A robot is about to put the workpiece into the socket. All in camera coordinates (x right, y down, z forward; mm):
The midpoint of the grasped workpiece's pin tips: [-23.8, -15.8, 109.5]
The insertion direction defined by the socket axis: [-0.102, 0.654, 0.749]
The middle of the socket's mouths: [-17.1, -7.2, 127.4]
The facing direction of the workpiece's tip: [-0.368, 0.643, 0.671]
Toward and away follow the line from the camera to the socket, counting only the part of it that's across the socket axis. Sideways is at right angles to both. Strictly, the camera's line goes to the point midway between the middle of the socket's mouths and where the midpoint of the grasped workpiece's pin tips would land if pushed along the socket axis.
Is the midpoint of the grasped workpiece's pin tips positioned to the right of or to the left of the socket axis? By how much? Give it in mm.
left, 9.3 mm

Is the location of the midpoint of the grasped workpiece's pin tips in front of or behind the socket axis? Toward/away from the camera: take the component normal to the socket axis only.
in front

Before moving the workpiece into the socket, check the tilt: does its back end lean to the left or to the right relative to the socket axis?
right

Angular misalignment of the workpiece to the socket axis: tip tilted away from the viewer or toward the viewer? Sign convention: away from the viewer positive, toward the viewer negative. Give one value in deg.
0
